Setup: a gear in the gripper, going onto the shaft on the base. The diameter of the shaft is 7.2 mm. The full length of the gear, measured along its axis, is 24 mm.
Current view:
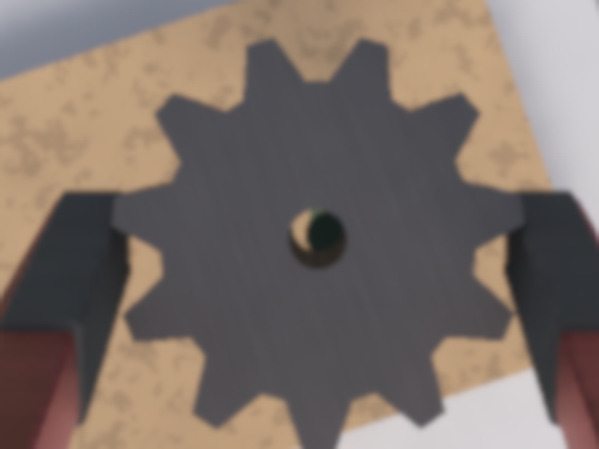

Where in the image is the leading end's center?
x=317, y=225
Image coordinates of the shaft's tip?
x=328, y=235
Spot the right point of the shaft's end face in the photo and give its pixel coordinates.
x=352, y=235
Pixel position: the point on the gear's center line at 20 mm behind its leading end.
x=318, y=236
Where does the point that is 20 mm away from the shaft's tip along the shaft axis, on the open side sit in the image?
x=325, y=254
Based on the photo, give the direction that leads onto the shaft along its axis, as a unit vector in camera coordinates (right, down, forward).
[0.03, 0.10, 0.99]
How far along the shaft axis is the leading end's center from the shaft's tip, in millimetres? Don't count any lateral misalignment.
Can't tell exactly from nearly end-on: probably 0 to 19 mm. A side view would settle it.
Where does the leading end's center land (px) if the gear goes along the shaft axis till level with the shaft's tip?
x=318, y=222
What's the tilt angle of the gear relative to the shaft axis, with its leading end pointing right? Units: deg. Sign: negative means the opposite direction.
-2
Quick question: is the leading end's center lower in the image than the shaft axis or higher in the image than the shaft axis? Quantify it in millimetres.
Higher, 1.8 mm
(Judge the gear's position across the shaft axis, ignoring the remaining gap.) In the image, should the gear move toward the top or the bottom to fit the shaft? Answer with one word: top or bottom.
bottom
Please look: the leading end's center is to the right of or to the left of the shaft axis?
Left
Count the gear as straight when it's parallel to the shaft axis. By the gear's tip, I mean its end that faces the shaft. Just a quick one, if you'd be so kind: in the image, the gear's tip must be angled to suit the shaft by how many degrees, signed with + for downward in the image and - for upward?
-3°
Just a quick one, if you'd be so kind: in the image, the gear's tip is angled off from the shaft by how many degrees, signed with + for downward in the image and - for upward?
+3°
